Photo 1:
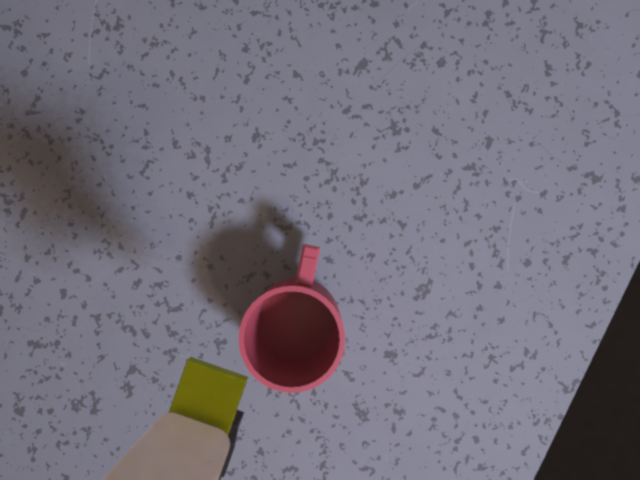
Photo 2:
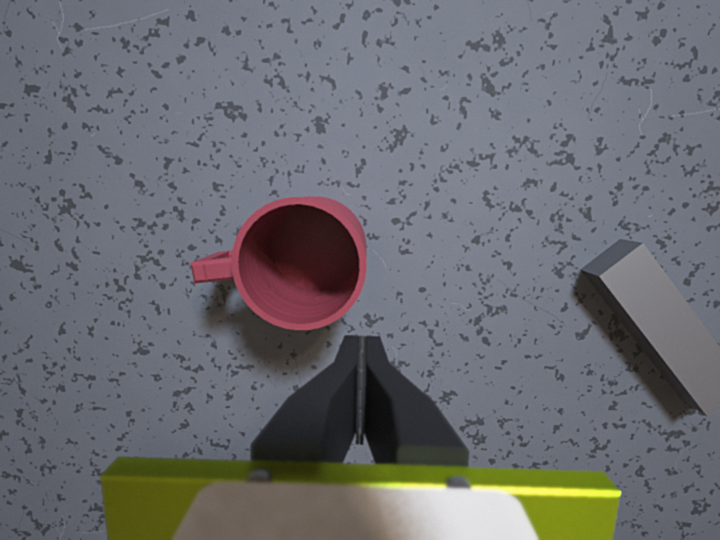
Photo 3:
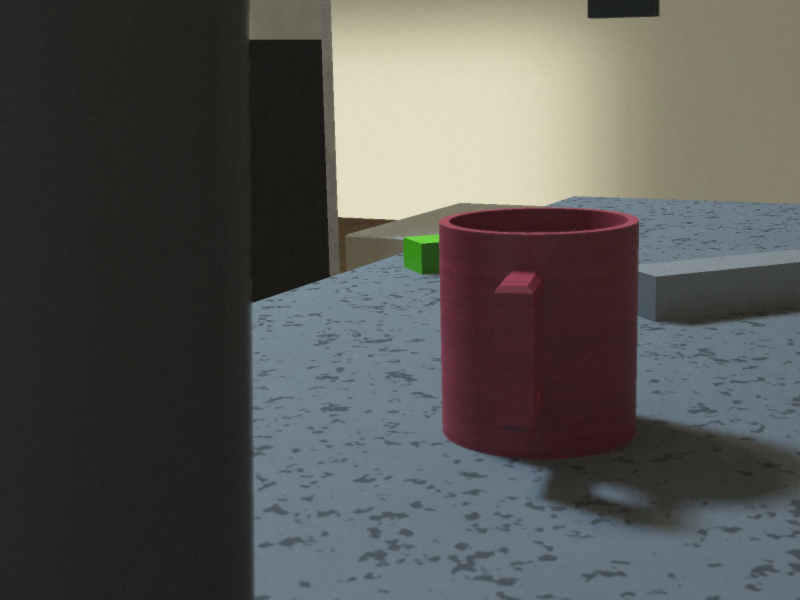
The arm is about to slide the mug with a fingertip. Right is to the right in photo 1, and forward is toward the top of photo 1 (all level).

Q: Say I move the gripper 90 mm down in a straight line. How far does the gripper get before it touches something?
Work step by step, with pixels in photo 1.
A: Path of the gripper's tip: (218, 416) to (246, 367)
Height above the table: 145 mm to 55 mm
After 69 mm, a finger hits the mug at (259, 380).
Answer: About 69 mm
